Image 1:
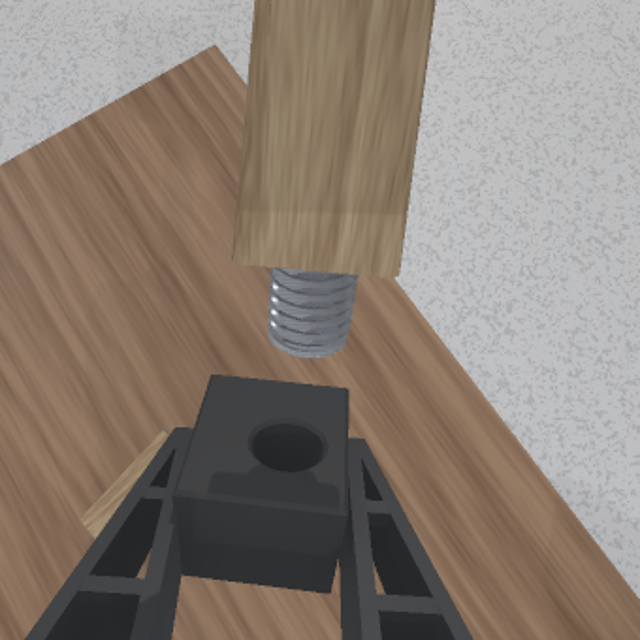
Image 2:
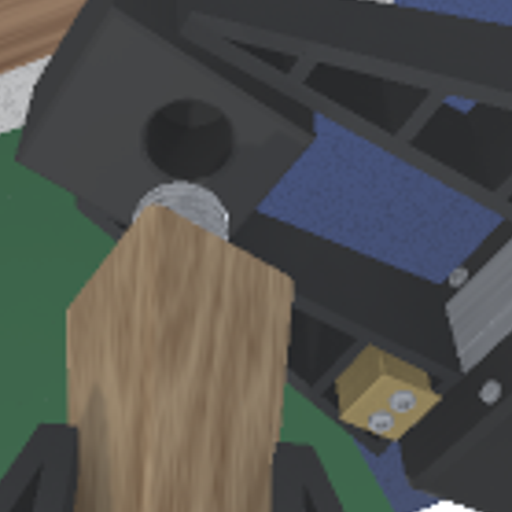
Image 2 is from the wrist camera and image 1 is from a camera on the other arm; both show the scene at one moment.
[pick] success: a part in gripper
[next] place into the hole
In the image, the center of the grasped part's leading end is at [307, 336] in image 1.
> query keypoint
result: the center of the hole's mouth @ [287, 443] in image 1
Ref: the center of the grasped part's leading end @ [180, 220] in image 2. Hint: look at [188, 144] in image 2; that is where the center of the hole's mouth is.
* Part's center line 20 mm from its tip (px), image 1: [318, 235]
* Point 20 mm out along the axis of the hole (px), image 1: [295, 369]
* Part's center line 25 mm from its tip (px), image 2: [177, 321]
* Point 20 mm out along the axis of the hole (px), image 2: [184, 207]
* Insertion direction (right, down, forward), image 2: [0.05, -0.74, 0.67]
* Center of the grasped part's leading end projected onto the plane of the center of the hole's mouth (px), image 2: [187, 133]
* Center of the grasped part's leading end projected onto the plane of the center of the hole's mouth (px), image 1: [295, 440]

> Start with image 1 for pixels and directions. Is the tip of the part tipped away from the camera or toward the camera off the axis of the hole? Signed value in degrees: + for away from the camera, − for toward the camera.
2

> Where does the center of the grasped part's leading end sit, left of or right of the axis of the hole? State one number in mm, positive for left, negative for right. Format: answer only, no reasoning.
-1.6

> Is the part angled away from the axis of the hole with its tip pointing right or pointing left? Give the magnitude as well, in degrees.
0°

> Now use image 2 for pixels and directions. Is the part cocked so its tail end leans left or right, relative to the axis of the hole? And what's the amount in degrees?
1° right

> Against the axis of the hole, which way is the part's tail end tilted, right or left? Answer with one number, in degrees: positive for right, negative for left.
1
